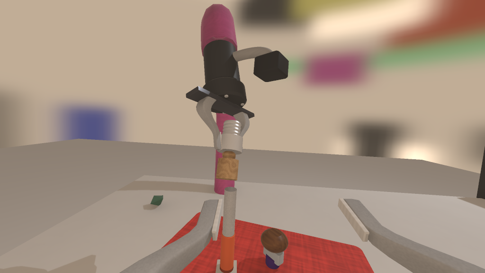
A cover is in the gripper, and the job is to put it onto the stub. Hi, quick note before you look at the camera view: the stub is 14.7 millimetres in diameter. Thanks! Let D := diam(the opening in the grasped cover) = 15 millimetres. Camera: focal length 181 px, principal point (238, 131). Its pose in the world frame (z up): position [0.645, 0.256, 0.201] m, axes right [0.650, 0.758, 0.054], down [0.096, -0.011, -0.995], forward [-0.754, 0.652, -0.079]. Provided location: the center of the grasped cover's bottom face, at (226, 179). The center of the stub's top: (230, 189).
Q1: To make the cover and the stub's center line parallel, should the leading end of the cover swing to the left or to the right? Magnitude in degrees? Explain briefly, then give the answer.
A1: Leading end at (226, 179)
50 mm back along its center line: (230, 139)
If it were straight, that would be at (228, 137)
The difference has a component of 2.2 px to the right
At about 0.82 px/mm, that's 2.2 / 0.82 = 2.7 mm
Its rear end leans asin(2.7 / 50) = 3° that way, so its leading end points to the left
Answer: right, 3 deg
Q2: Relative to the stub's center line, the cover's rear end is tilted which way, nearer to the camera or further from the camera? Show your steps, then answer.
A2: If it were straight, the cover would be seen about 71° from end-on
It's seen about 94° from end-on
Its rear end leans 94 - 71 = 23° further from the camera, so its leading end points nearer to the camera
Answer: further
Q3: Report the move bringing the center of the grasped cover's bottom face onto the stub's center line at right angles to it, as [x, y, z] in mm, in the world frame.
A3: [3.9, 4.1, 0.0]
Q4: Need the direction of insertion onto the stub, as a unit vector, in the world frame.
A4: [0.00, 0.00, -1.00]
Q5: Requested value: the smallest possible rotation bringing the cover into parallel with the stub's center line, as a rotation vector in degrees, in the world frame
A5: [17, 16, 0]
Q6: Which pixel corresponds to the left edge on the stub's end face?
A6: (224, 188)
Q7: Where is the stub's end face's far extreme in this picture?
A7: (230, 186)
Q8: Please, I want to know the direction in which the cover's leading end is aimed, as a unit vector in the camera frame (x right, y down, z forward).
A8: [-0.09, 0.94, -0.32]
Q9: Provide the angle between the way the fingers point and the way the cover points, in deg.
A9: 12 deg
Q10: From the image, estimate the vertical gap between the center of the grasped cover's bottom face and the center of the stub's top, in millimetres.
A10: 11.7 mm
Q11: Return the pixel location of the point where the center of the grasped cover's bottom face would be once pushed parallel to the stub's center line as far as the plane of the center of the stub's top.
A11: (225, 188)
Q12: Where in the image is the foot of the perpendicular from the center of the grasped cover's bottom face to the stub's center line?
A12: (231, 179)
